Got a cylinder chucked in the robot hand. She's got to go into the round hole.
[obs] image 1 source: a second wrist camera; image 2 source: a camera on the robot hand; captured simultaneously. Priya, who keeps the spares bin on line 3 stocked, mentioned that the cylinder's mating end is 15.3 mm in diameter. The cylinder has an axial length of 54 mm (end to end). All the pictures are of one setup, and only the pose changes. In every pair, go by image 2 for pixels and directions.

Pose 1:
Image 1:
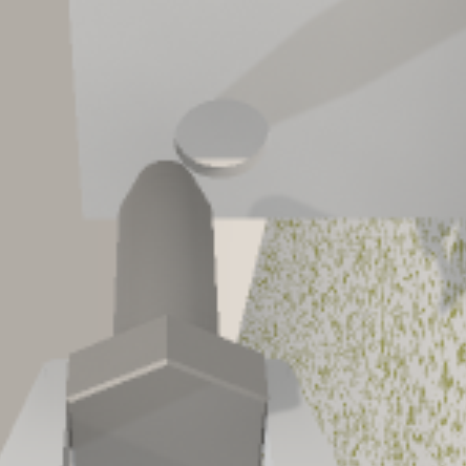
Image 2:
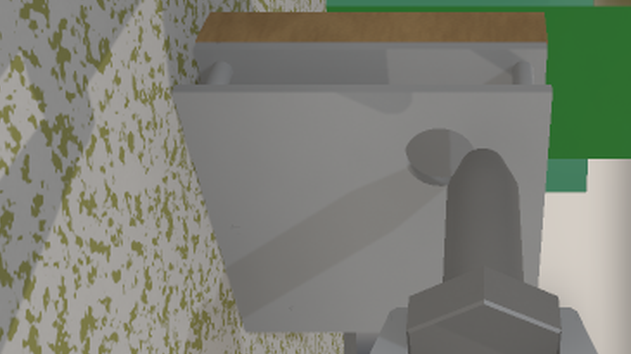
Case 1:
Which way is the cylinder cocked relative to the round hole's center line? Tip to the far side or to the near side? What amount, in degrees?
0.0°
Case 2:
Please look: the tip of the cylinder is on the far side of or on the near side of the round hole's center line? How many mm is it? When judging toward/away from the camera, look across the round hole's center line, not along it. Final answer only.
near side, 3.9 mm
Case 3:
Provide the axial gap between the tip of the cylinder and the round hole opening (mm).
7.5 mm

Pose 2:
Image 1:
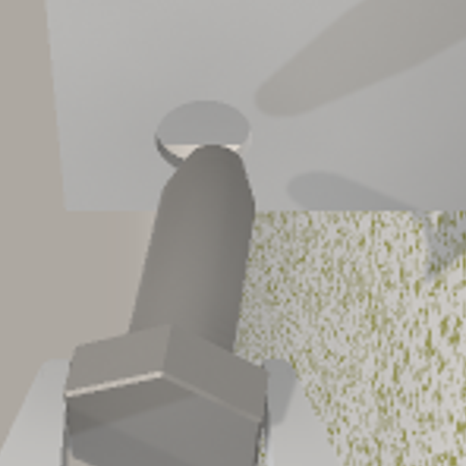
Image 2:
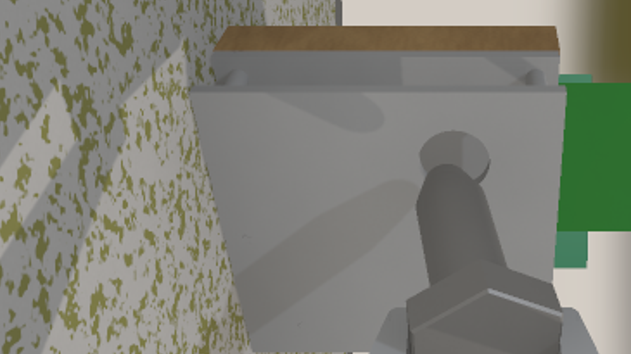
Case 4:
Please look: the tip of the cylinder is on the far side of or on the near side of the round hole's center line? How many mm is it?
far side, 0.6 mm
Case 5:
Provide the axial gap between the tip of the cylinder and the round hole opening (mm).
7.6 mm

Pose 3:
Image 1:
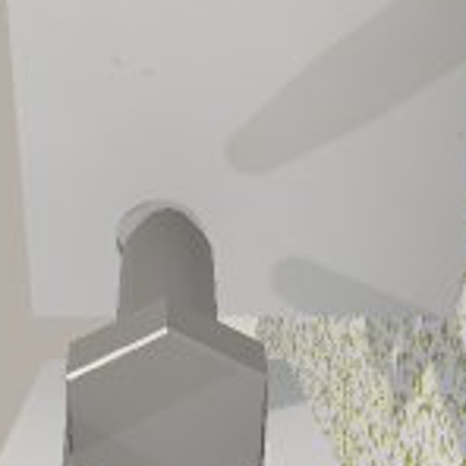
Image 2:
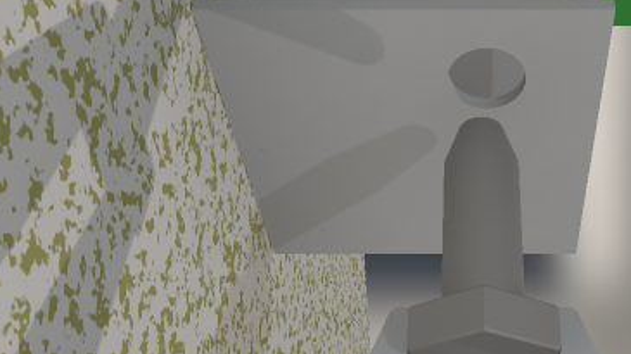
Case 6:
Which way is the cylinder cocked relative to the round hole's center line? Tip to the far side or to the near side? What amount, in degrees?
near side, 3.6°
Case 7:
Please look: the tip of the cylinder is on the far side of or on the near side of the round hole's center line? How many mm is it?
far side, 6.6 mm
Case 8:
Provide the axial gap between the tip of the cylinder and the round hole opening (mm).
9.1 mm
